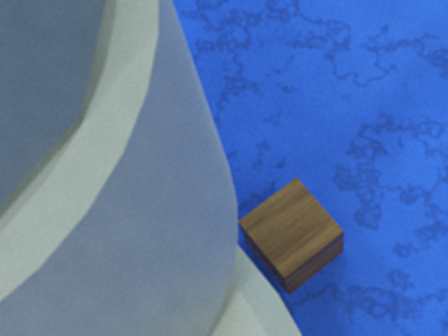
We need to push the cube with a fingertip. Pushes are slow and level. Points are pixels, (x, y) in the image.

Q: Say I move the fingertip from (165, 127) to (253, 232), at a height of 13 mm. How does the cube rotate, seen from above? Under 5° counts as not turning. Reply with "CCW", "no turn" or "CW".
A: CCW
